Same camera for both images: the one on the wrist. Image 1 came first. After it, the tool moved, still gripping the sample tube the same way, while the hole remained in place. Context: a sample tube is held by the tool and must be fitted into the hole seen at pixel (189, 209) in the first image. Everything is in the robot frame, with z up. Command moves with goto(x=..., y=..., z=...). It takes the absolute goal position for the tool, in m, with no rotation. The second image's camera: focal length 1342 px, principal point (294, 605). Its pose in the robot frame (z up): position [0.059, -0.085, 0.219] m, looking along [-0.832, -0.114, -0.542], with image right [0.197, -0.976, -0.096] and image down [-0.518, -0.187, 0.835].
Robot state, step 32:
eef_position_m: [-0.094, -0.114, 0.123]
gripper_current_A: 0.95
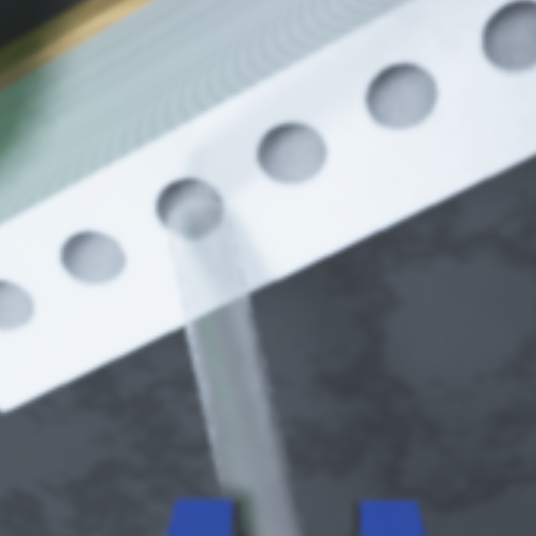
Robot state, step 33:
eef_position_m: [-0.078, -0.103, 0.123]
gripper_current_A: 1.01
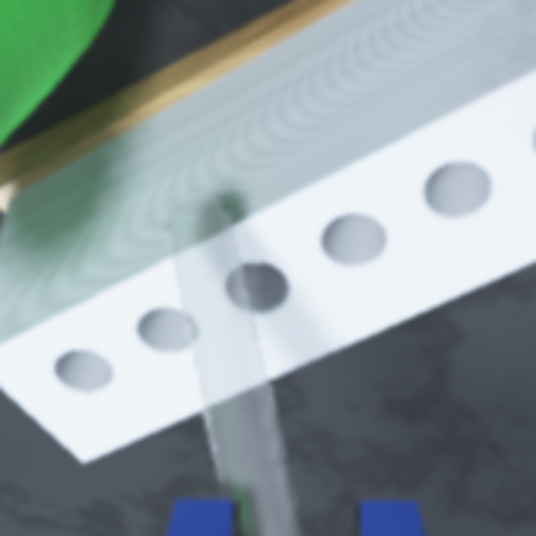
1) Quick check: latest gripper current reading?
1.01 A
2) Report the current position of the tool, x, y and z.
[-0.078, -0.103, 0.123]
